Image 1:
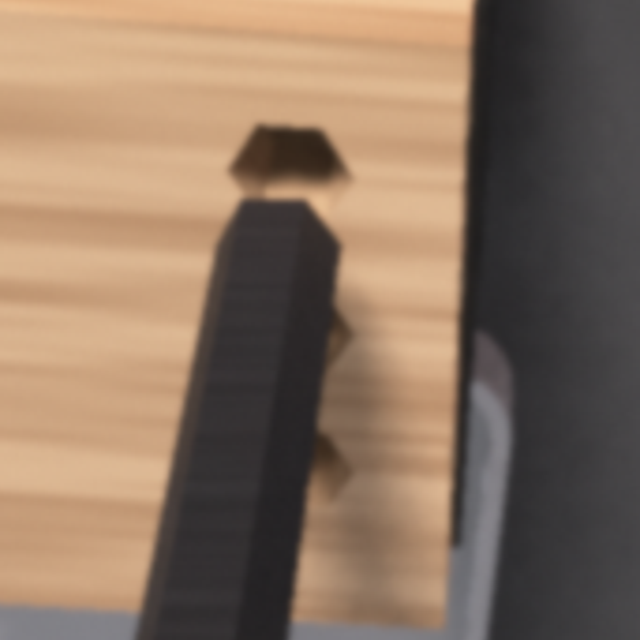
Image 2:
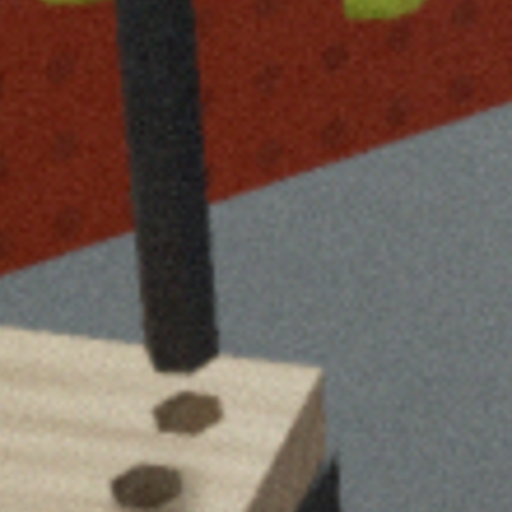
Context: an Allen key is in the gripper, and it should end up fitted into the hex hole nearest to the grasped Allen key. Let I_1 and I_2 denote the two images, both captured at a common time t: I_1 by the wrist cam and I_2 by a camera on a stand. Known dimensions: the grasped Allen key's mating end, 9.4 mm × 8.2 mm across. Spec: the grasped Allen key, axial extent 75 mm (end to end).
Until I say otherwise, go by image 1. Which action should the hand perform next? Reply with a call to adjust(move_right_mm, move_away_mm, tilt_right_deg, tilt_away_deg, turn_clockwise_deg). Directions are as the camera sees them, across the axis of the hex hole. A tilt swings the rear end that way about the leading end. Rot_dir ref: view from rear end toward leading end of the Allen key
adjust(0.0, -0.2, 0, 1, 5)
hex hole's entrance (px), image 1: (291, 174)
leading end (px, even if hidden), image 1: (279, 240)
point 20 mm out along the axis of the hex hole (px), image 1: (262, 332)
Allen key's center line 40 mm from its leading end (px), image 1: (216, 611)
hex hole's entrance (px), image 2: (188, 413)
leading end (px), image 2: (182, 357)
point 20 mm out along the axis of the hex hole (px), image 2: (175, 276)
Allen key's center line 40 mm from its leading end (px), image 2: (158, 65)
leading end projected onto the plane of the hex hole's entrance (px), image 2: (187, 414)
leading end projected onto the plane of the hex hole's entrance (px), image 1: (291, 177)
